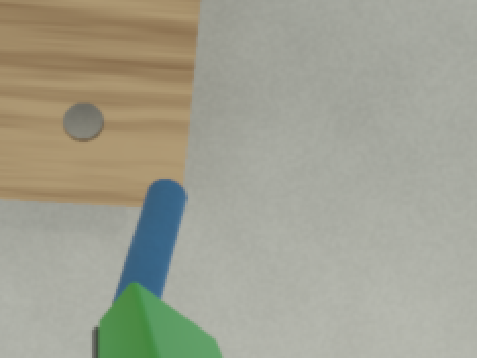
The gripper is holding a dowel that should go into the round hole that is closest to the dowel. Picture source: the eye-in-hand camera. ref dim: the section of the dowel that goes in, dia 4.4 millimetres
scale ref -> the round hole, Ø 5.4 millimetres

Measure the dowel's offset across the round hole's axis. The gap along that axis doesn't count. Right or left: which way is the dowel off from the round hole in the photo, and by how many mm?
Right, 8.1 mm
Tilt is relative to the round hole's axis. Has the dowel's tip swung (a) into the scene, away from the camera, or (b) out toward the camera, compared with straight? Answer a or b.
b
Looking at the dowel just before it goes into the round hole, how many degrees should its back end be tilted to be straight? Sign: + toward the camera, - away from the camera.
+10°
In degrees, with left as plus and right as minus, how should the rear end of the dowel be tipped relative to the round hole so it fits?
-15°
